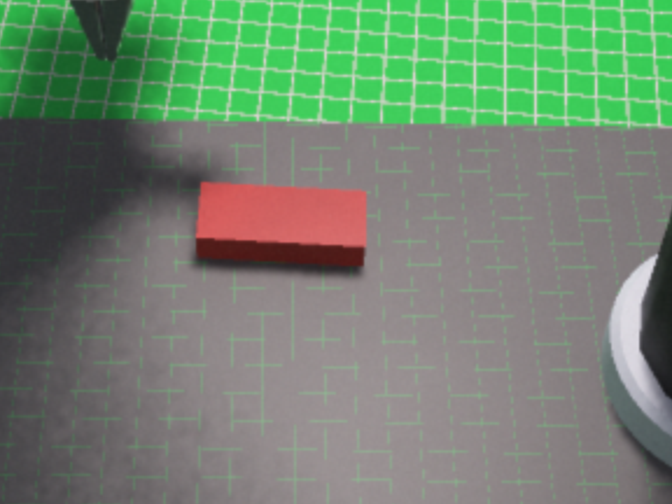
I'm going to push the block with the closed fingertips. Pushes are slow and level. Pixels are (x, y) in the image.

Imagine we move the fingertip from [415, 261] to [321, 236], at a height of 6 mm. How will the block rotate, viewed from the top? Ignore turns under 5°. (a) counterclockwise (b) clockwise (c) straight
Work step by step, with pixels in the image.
In the image, it goes mostly left.
The center of mass is at [281, 224].
The push's line passes through the center of mass.
Pushing left, through the center of mass, slides it with almost no turn.
Answer: c
